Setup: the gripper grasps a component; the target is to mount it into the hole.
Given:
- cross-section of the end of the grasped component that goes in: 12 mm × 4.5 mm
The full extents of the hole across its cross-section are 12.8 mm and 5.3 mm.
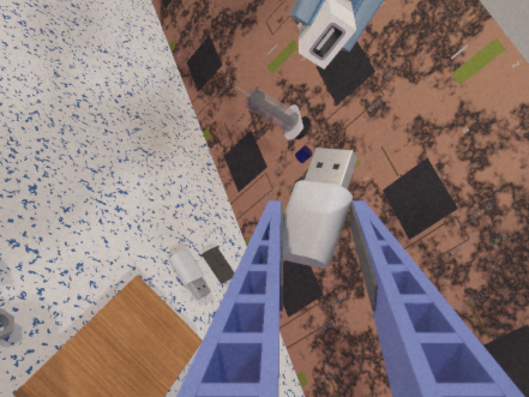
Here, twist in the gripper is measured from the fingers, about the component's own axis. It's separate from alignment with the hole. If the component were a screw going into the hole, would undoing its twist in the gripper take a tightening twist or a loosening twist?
It would take a tightening twist of 28 degrees.
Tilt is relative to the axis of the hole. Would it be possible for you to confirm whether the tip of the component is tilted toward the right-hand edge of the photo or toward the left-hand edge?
It is tilted toward the right-hand edge.
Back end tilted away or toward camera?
away
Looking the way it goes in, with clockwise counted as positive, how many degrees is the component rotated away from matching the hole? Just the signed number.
+32
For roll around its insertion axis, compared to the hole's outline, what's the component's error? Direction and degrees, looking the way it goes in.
Clockwise 32°
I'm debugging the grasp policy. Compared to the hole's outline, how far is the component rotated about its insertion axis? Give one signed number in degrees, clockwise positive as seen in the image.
32°
